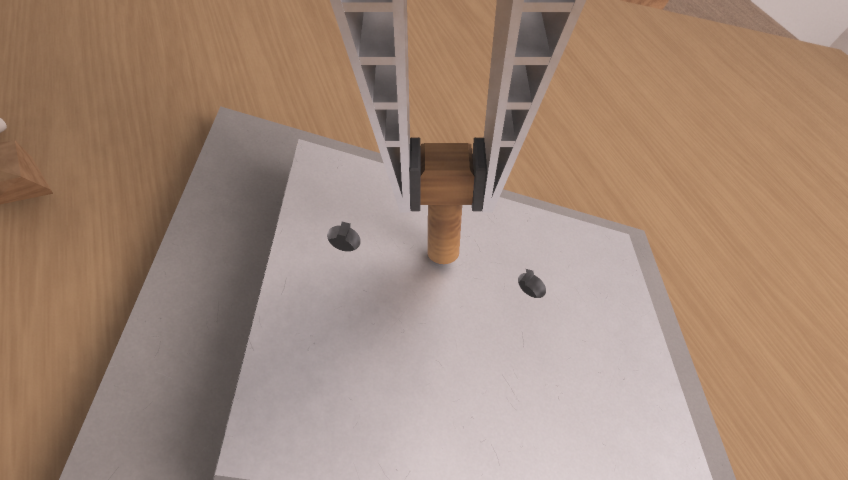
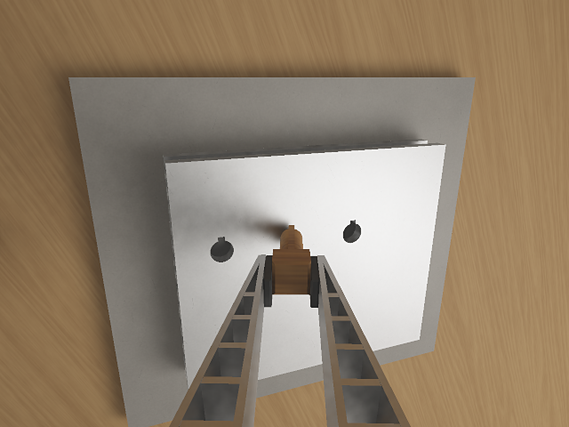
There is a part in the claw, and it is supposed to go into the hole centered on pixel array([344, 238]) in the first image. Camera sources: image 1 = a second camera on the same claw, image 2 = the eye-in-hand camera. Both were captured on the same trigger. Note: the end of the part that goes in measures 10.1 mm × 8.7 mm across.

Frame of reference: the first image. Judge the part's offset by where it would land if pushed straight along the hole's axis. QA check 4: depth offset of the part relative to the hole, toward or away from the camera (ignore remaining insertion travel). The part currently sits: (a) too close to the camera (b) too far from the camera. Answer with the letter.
b
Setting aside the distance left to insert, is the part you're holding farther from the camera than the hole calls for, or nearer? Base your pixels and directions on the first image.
Farther
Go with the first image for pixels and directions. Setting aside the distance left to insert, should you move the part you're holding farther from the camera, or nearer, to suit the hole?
Nearer
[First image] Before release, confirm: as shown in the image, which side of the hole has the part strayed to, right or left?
Right
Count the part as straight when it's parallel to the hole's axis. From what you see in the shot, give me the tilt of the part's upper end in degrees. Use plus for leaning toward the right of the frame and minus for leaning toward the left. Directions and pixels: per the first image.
-20°
